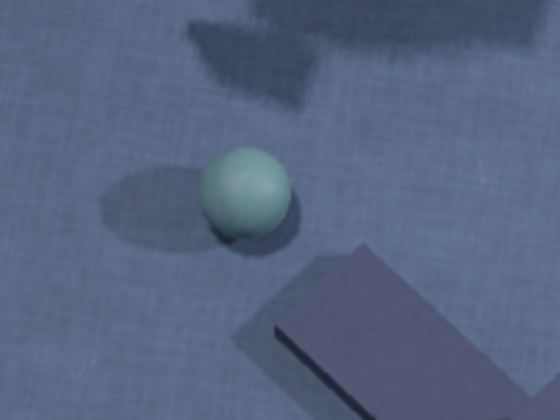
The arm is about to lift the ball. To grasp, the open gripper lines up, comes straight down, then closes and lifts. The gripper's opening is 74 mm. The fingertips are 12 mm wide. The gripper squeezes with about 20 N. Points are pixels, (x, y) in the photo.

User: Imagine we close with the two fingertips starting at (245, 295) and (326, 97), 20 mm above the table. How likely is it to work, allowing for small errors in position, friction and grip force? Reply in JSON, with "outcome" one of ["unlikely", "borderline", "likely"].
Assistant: {"outcome": "borderline"}
